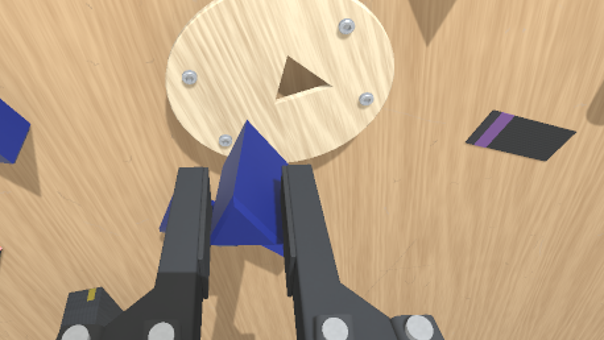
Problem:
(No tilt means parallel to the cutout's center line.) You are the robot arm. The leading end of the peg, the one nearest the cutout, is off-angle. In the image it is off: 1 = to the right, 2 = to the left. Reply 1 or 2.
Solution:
1

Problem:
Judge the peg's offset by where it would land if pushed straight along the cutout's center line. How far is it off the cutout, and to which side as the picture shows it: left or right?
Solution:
16.5 mm to the left

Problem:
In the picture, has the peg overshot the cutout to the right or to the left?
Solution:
It has overshot to the left.

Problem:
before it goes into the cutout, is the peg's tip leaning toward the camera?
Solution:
no

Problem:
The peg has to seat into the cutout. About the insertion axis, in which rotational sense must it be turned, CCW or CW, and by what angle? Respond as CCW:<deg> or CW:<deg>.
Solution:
CCW:11

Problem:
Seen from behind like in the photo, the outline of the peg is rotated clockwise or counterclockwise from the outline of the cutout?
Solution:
clockwise

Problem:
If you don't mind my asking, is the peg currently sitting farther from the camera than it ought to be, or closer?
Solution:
farther

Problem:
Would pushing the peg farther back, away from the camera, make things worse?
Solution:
Yes
